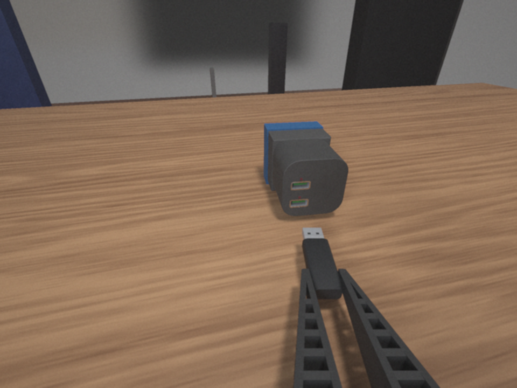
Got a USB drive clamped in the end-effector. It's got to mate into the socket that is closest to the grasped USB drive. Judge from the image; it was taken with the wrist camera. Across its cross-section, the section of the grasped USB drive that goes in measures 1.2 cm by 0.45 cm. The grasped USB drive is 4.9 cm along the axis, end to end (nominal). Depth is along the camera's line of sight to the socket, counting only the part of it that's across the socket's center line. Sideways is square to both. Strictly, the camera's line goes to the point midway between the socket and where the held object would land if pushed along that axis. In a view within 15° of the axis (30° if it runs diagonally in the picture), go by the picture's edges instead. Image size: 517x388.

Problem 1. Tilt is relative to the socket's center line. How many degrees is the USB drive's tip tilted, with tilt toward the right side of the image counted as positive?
7°

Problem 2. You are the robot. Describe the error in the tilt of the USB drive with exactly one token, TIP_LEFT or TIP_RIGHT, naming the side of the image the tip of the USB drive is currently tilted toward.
TIP_RIGHT

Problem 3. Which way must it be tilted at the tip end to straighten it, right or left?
left
